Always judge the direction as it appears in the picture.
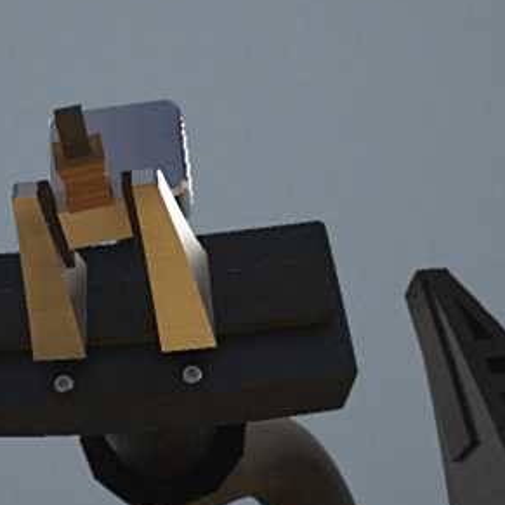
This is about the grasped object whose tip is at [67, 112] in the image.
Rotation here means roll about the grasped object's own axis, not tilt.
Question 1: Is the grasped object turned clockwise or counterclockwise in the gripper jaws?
counterclockwise
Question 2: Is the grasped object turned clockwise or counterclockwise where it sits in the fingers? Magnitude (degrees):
counterclockwise, 8°
